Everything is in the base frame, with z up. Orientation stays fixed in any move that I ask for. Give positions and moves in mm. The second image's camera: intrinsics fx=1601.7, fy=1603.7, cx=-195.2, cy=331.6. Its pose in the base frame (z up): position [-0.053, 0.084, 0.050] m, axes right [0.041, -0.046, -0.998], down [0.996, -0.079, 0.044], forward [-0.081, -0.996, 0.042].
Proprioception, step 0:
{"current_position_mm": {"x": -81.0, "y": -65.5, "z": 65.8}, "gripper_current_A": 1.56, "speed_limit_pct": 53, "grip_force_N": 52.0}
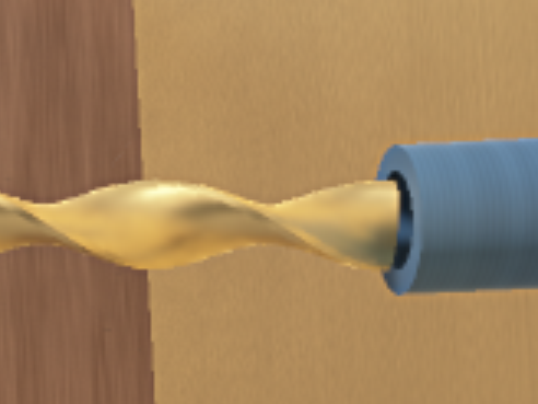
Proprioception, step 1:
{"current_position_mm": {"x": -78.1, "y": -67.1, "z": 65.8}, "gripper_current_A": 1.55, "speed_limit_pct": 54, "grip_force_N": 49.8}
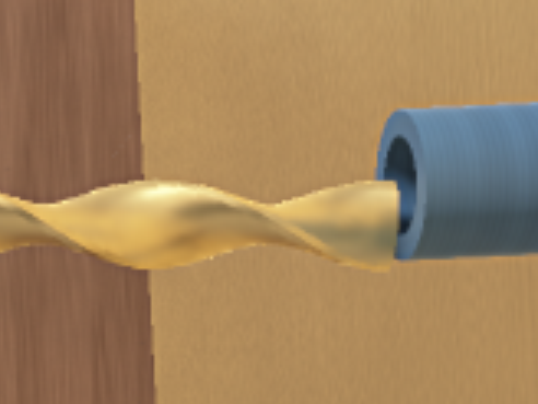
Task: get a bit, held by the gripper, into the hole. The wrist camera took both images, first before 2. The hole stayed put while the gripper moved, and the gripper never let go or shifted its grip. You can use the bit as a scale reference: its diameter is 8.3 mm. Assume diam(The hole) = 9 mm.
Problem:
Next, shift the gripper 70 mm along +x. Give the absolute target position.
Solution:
{"x": -8.1, "y": -67.1, "z": 65.8}
